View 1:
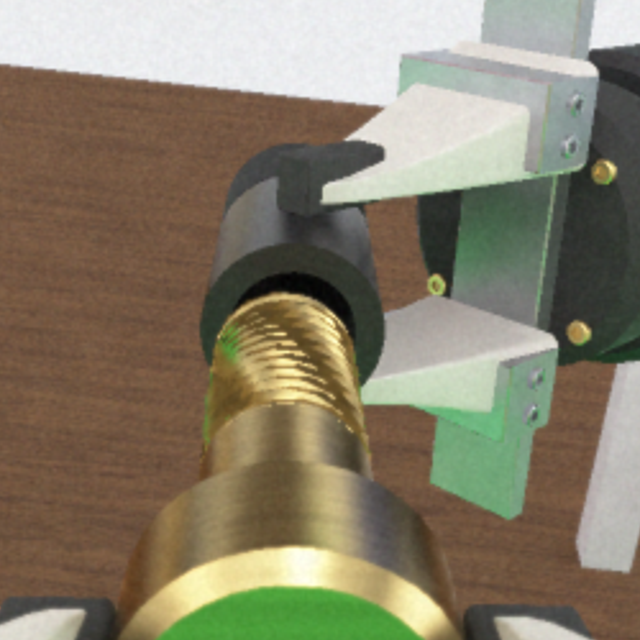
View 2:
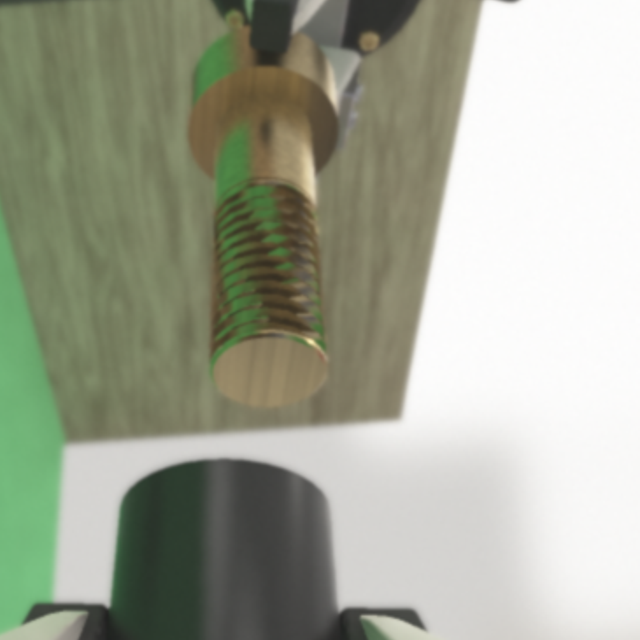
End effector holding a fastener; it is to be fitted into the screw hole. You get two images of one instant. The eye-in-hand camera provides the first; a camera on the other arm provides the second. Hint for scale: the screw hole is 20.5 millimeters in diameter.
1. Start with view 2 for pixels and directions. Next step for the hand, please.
Shift the fastener 6.7 mm left and 1.7 mm closer to the camera. Then push it straight in.
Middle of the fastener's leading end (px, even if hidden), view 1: (283, 357)
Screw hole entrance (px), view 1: (292, 332)
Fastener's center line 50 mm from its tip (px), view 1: (286, 542)
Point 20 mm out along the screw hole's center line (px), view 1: (291, 380)
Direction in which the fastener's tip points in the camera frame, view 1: [0.00, -0.36, 0.93]
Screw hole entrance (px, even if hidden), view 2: (225, 517)
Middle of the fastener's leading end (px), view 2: (268, 374)
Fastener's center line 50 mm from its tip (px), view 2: (263, 174)
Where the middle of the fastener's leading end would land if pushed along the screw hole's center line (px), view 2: (272, 523)
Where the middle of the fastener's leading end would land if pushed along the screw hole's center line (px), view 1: (286, 292)
